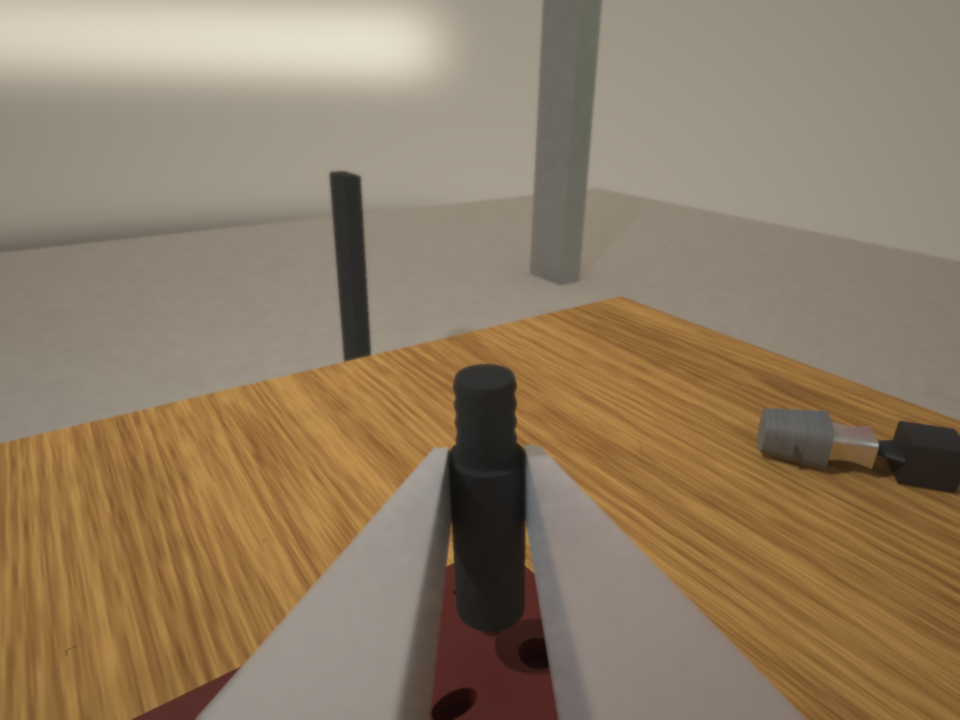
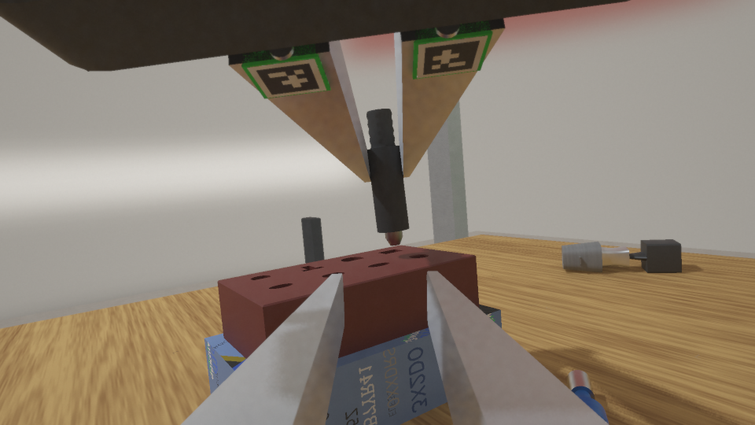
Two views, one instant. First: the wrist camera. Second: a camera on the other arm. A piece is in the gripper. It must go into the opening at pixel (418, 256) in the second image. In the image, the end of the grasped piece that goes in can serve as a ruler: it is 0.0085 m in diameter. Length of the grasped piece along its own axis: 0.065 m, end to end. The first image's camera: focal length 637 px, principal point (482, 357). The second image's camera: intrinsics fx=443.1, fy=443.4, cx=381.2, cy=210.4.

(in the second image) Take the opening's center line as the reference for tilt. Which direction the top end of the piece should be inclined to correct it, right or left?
It should be inclined to the right.

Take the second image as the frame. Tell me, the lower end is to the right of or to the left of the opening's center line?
left

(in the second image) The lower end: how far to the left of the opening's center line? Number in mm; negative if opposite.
+11

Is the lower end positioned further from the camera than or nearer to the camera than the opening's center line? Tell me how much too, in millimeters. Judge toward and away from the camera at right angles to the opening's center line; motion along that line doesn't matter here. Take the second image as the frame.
1 mm further

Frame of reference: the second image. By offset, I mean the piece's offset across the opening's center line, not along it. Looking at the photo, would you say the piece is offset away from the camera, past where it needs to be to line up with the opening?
Yes
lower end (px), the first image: (491, 628)
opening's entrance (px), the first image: (537, 651)
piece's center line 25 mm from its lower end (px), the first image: (489, 542)
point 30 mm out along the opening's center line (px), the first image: (544, 550)
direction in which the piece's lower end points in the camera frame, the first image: [0.03, 0.91, 0.40]
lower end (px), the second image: (395, 244)
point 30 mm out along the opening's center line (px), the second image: (414, 194)
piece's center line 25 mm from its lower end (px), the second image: (388, 193)
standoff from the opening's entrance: 6 mm
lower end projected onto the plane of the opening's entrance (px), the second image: (396, 257)
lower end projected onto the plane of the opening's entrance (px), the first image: (490, 648)
